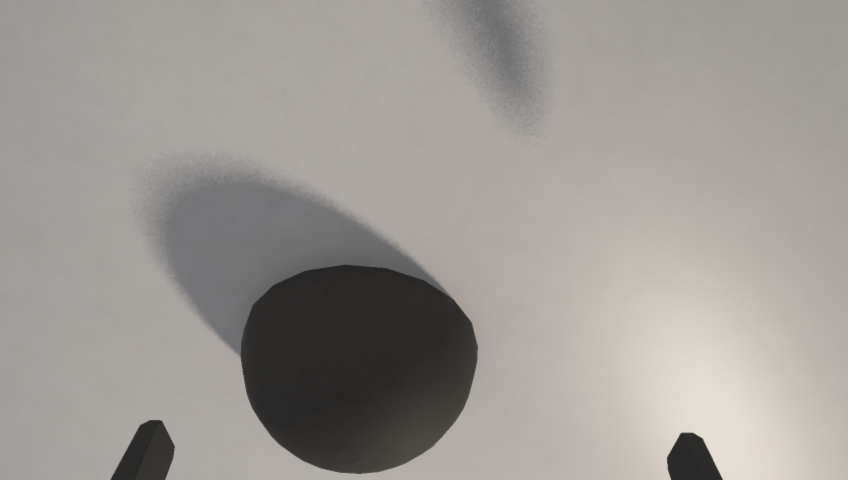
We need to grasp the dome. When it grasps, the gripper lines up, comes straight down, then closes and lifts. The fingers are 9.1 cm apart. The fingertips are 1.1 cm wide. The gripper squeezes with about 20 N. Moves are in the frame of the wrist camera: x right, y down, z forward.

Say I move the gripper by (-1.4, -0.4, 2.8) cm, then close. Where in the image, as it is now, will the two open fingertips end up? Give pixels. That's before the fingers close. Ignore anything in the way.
(162, 375) and (560, 384)

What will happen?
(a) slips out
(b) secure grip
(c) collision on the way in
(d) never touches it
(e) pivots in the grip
b

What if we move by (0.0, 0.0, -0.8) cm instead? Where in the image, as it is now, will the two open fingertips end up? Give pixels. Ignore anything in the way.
(146, 450) and (695, 463)

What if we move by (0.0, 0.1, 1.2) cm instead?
(195, 420) and (648, 431)

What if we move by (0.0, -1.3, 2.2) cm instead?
(214, 339) and (629, 348)
